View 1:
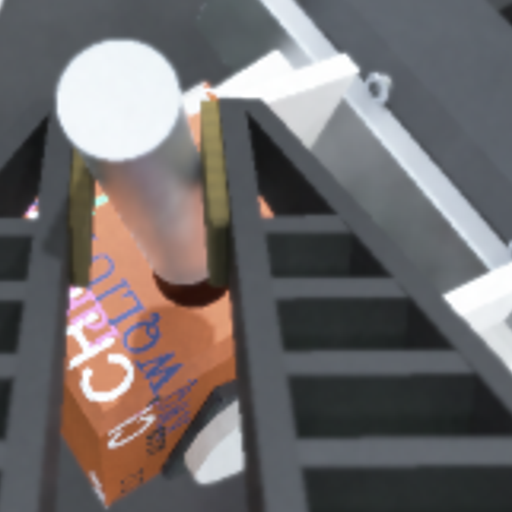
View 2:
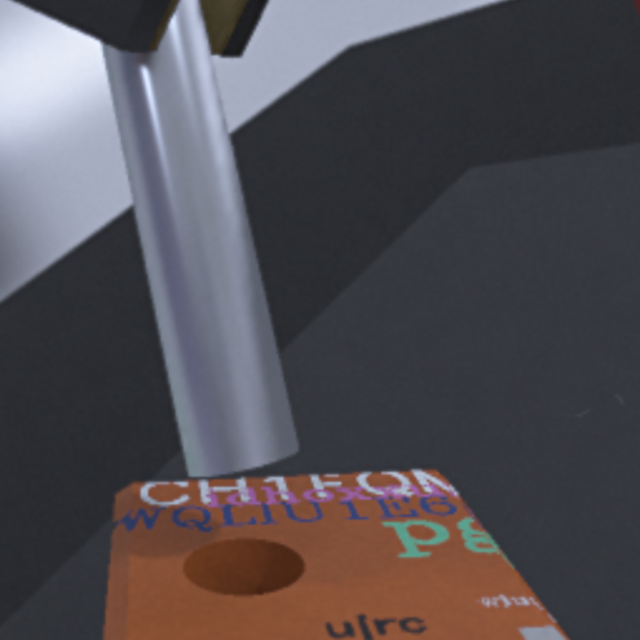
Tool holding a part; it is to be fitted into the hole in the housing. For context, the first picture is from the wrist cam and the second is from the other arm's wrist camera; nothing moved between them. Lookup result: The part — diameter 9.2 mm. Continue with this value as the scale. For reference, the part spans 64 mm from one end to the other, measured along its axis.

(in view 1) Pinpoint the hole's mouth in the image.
(193, 270)

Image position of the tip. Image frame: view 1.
(183, 245)

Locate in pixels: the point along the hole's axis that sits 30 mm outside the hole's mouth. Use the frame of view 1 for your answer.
(199, 143)

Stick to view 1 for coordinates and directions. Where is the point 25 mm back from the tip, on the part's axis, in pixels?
(164, 202)

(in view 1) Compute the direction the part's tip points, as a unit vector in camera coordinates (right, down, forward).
[0.10, 0.34, 0.93]

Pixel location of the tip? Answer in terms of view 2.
(244, 461)

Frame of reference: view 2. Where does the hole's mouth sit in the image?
(244, 565)

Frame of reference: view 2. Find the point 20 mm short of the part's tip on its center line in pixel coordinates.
(192, 221)

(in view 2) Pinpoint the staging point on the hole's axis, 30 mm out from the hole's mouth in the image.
(242, 191)

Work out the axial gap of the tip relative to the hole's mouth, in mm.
7.9

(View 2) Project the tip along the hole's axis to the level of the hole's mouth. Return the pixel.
(244, 557)

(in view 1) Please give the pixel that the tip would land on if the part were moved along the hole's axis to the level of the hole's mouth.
(182, 274)

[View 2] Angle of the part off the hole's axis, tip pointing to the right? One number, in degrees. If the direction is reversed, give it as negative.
12.2

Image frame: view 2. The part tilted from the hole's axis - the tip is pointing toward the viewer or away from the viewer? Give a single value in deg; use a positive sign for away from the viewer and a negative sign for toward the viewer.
-12.7

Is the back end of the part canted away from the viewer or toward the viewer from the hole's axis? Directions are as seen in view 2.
away

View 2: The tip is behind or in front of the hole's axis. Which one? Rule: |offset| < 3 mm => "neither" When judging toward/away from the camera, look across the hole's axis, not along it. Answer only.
neither

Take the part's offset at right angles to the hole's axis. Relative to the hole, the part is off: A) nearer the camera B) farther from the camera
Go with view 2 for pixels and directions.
B

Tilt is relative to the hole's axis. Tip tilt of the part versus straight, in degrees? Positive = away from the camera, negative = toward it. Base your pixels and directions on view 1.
+17.0°

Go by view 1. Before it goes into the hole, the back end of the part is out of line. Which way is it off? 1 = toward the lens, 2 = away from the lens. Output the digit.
1
